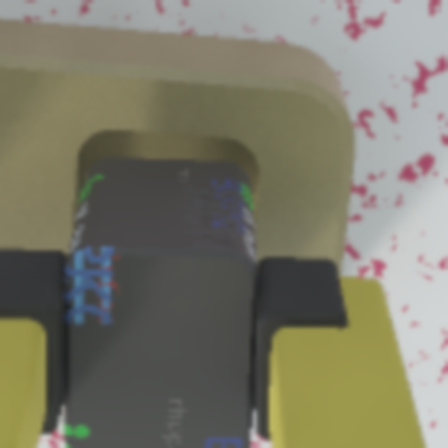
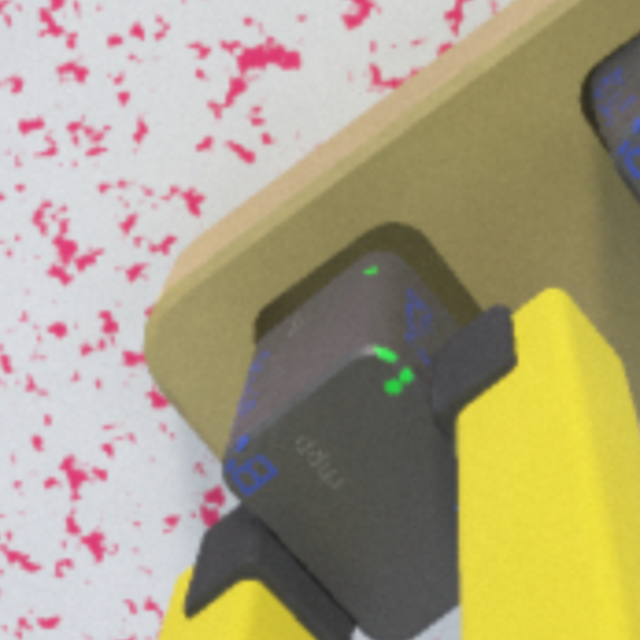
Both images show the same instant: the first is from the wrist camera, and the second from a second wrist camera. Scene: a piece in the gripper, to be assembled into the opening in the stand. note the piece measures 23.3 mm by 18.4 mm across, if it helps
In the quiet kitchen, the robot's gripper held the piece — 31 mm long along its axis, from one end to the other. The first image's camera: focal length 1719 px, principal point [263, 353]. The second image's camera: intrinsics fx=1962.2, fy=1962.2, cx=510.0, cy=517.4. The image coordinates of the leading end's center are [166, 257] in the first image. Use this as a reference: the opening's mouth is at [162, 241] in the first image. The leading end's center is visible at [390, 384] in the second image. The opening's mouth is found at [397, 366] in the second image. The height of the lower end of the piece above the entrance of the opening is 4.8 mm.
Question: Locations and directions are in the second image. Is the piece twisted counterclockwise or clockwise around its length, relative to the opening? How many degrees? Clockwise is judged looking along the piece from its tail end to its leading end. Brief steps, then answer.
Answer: Across its leading end, its midline runs from [323, 436] to [458, 330]
Matched to the opening, that would run from [321, 433] to [461, 334]
So it's rolled about 3° counterclockwise
Answer: 3° counterclockwise

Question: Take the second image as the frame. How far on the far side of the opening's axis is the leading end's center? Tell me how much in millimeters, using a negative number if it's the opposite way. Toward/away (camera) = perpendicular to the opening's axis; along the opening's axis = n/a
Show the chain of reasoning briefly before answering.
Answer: The second image: leading end at [390, 384], opening at [397, 366]
The first image: leading end at [166, 257], opening at [162, 241]
Let g be the gap along the axis, d the offset away from the second image's camera, and s the offset to the right in the second image
s ≈ -0.5 mm
In the second image it looks 1.7 mm out along the axis: 0.32 g + 0.95 d = 1.7
In the first image it looks 1.8 mm out along the axis: 0.33 g - 0.71 d - 0.62 s = 1.8
Solving: g = 4.9 mm, d = 0.2 mm
Answer: 0.2
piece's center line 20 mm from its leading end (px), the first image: [162, 323]
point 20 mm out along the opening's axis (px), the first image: [158, 304]
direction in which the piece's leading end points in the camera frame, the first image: [-0.03, -0.39, 0.92]
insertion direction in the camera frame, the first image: [-0.03, -0.39, 0.92]
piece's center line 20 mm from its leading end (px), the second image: [384, 457]
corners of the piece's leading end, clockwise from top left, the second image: [249, 354], [385, 244], [529, 414], [395, 516]
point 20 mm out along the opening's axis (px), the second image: [392, 436]
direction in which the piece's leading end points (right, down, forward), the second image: [-0.03, -0.39, 0.92]
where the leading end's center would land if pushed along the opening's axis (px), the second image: [391, 368]
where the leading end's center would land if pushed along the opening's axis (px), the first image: [167, 243]
